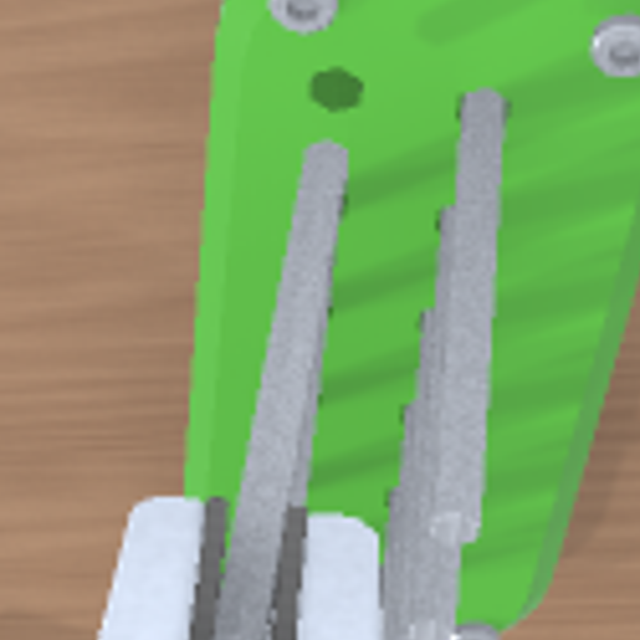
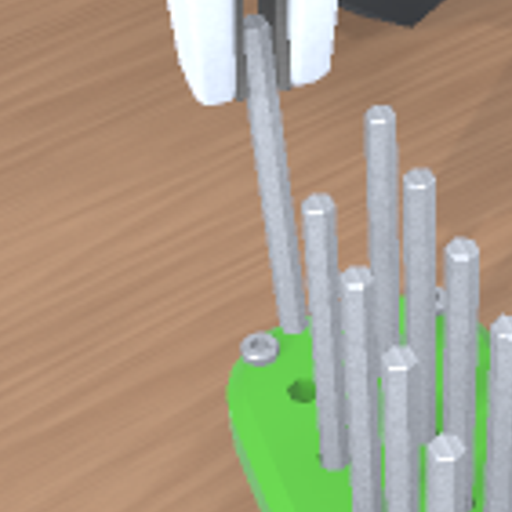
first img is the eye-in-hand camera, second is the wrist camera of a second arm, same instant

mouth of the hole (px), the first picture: (336, 90)
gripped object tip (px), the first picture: (328, 156)
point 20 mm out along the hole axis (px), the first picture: (307, 311)
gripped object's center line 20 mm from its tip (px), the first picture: (285, 389)
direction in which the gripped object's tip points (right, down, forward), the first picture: [0.10, -0.77, 0.63]
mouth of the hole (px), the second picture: (303, 390)
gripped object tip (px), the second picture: (294, 326)
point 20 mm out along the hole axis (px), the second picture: (292, 255)
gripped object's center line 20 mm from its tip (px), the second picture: (274, 182)
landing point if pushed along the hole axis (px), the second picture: (299, 379)
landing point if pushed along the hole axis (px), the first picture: (339, 69)

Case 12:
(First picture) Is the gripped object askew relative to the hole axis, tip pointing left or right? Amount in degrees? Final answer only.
2.1° right

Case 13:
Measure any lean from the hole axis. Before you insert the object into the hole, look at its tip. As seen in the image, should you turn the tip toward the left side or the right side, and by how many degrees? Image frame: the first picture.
The left side, 2.1 degrees

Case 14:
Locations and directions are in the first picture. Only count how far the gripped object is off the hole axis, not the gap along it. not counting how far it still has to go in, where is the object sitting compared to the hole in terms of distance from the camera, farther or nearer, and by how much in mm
nearer, 1.7 mm

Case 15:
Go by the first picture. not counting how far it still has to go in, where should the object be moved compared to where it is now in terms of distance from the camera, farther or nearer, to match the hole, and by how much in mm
farther, 1.7 mm

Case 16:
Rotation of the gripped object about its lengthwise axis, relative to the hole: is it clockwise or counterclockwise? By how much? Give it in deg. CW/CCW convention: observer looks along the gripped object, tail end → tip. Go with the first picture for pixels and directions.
Hard to tell from this view: somewhere between 5.0° clockwise and 28.0° counterclockwise. A closer look or another angle would help.
